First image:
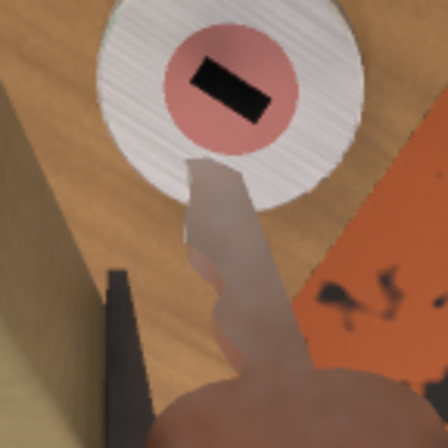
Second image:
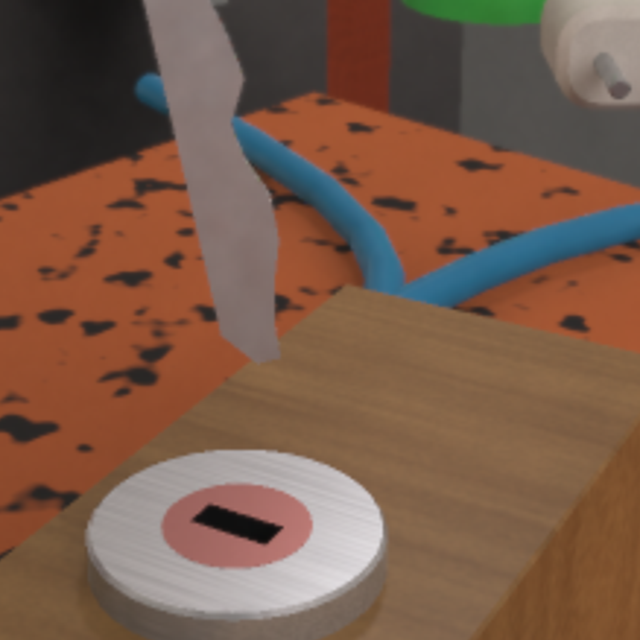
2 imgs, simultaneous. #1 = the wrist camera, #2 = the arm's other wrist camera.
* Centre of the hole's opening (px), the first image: (231, 90)
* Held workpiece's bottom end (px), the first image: (197, 170)
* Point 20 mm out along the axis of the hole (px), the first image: (228, 175)
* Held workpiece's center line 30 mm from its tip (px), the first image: (265, 366)
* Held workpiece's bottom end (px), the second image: (268, 355)
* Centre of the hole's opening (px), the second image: (237, 524)
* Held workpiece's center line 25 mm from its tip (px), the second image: (202, 65)
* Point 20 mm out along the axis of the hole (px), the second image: (233, 307)
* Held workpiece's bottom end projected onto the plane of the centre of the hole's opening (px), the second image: (269, 511)
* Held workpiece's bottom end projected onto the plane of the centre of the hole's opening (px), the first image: (201, 109)
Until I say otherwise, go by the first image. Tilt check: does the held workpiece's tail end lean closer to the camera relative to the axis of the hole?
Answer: No
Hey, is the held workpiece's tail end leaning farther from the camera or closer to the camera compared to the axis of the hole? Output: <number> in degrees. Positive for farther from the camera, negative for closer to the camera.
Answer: 6.4
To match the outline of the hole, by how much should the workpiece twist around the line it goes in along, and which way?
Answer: Clockwise, 34.2°.
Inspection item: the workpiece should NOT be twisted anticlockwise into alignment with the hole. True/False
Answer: True
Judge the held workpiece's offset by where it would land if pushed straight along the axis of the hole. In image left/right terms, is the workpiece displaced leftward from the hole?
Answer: Yes
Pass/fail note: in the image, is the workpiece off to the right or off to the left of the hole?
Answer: Off to the left
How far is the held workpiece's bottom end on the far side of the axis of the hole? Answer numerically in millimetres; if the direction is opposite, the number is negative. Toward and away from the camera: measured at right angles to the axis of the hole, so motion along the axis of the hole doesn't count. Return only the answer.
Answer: 2.1
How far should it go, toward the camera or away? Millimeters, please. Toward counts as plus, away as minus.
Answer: +2.1 mm
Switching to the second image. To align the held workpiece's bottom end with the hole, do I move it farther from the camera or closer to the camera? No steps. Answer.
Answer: Closer
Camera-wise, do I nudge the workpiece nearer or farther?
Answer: nearer
